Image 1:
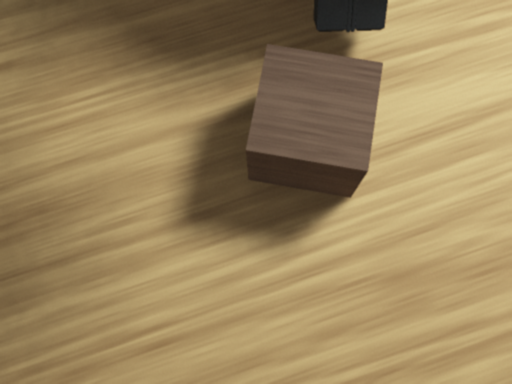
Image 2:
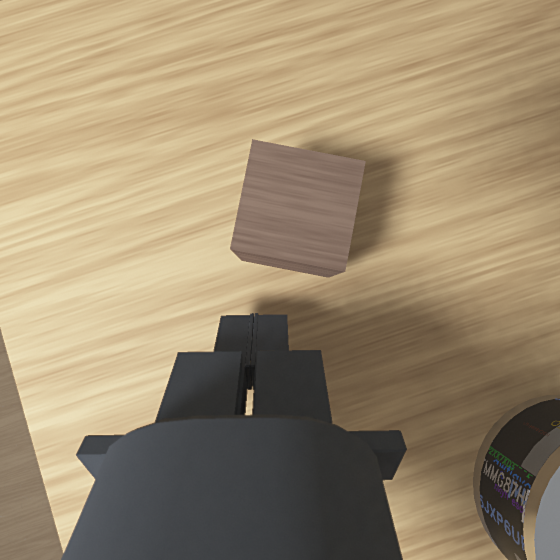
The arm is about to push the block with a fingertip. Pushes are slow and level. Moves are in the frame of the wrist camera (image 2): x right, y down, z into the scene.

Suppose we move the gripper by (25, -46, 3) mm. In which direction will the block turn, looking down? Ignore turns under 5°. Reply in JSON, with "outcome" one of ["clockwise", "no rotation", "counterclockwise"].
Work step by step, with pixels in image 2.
The push goes from (255, 324) to (312, 221).
In image 2, it goes mostly up.
The center of mass is at (295, 217).
The push's line passes right of the center of mass.
Pushing up, right of the center of mass, turns it counterclockwise.
Answer: {"outcome": "counterclockwise"}
